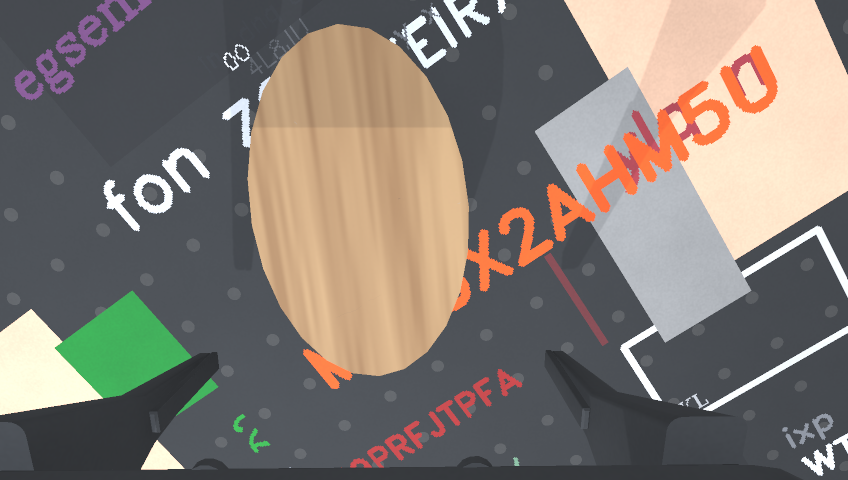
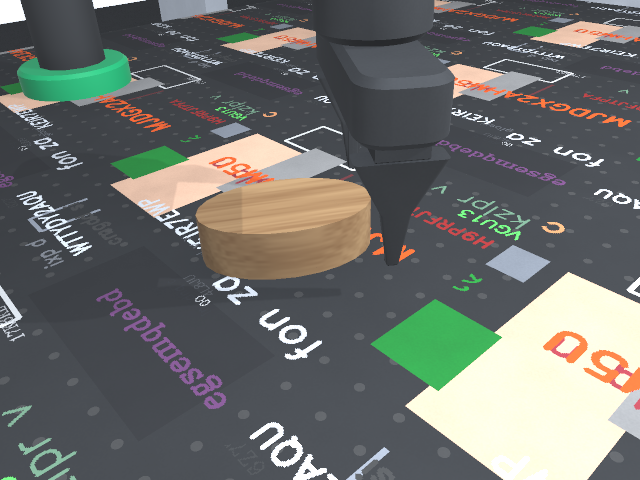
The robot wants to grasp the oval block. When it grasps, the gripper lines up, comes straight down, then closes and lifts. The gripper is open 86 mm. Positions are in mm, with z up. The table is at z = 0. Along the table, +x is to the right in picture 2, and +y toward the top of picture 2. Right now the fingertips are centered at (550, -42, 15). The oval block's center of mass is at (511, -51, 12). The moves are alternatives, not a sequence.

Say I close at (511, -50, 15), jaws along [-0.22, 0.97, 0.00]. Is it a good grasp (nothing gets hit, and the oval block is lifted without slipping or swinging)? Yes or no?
Yes

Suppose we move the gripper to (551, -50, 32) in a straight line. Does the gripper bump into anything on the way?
No

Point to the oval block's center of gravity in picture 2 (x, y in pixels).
(286, 225)

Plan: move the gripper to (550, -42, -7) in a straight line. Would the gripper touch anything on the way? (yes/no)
yes

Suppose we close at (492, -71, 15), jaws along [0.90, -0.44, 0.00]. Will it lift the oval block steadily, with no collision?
No.

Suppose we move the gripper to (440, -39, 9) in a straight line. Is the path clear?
Yes.
